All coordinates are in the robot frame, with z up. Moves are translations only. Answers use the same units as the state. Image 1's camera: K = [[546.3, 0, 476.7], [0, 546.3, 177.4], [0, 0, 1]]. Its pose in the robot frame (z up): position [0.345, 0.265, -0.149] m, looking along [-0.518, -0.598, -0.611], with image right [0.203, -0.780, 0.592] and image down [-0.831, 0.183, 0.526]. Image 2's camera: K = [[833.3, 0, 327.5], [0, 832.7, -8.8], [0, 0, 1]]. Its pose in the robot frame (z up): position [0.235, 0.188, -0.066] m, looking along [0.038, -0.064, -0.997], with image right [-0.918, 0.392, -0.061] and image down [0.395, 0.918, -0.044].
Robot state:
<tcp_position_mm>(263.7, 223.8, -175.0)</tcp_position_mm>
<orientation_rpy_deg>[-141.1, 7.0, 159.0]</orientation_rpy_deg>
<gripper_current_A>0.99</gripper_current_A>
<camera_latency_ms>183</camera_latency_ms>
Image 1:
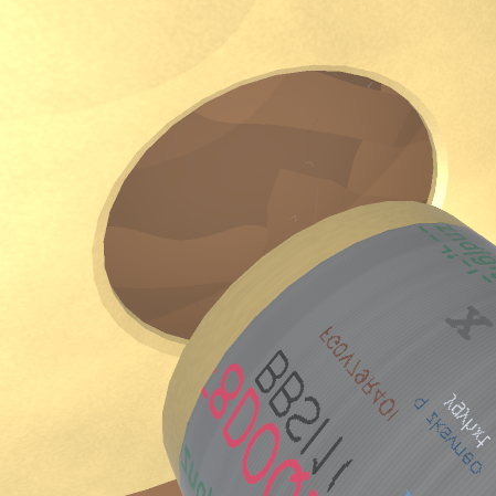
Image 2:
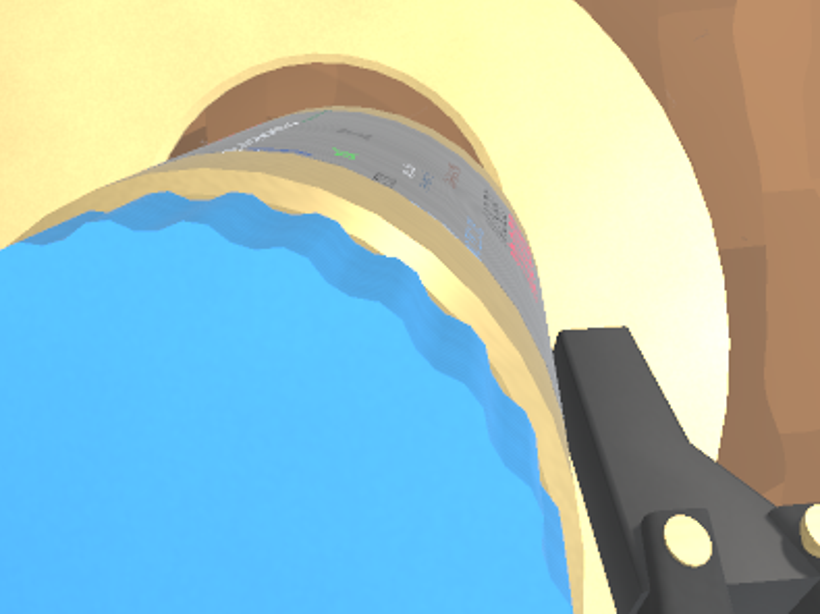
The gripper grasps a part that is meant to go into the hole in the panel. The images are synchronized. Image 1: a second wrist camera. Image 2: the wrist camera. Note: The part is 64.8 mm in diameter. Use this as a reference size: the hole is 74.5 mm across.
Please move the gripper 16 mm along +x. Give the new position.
(279.7, 223.8, -175.0)
